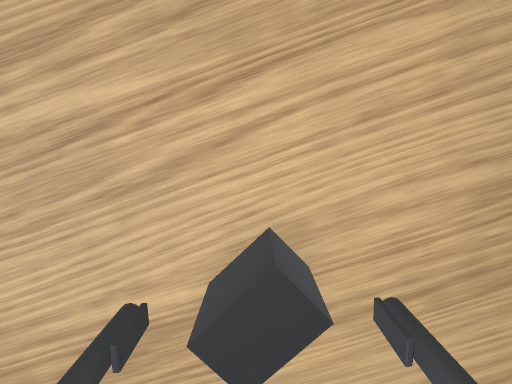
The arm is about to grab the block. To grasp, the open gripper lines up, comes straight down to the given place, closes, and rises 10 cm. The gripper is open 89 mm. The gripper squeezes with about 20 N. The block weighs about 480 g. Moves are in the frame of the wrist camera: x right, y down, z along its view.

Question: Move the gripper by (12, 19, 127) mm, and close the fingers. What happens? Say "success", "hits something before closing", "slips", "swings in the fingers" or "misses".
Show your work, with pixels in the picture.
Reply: Open fingertips: (220, 269) and (324, 267)
Their height above the table: 56 mm
Way in: clear.
The fingers overlap it by 41 mm from their tips.
They meet a corner or a slope.
That's too steep for friction to hold.
Answer: slips
